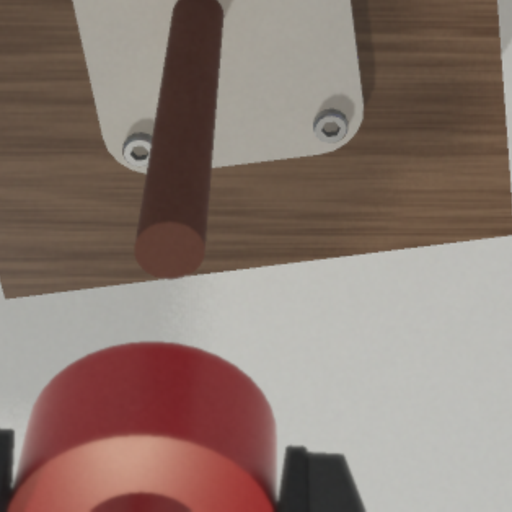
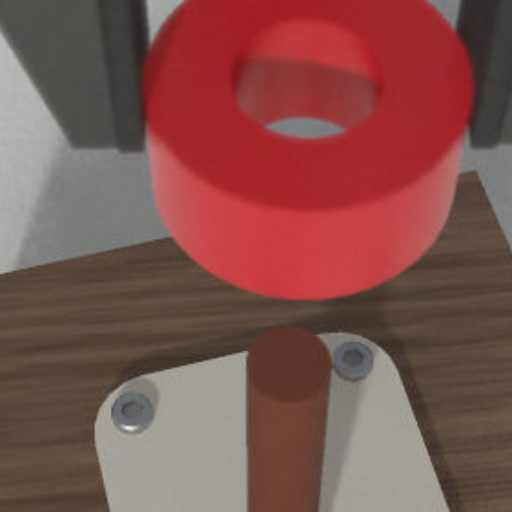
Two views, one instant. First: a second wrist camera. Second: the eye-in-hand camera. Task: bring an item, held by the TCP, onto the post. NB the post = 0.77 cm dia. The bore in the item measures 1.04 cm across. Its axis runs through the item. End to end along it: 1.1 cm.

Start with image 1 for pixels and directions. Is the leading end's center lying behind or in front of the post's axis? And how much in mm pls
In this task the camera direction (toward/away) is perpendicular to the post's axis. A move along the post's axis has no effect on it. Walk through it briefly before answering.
Image 1: leading end at [153, 436], post at [169, 251]
Image 2: leading end at [303, 172], post at [288, 363]
Let g be the gap along the axis, d the offset away from image 1's camera, and s the offset to the right in image 1
s ≈ 0.5 mm
In image 1 it looks 16.0 mm out along the axis: 0.62 g + 0.78 d = 16.0
In image 2 it looks 14.0 mm out along the axis: 0.49 g - 0.87 d + 0.04 s = 14.0
Solving: g = 26.9 mm, d = -0.9 mm
Answer: 0.9 mm in front

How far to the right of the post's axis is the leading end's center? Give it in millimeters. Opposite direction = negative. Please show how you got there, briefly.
Leading end at [153, 436], post at [169, 251]
Gap along the axis ≈ 26.9 mm
Pushed straight on, it lands at [175, 243]
Its miss has a component of 4.8 px to the right
Scale that way ≈ 9.16 px/mm
Offset = 4.8 / 9.16 = 0.5 mm
Answer: 0.5

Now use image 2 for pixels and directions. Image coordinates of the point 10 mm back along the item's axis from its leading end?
[307, 84]

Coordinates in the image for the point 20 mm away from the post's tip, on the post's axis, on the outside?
[293, 237]

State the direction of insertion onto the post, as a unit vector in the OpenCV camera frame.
[0.01, 0.57, 0.82]

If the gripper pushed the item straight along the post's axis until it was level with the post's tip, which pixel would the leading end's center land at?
[294, 353]

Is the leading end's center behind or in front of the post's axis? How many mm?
1.0 mm behind

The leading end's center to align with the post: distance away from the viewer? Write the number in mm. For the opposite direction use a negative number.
-1.0
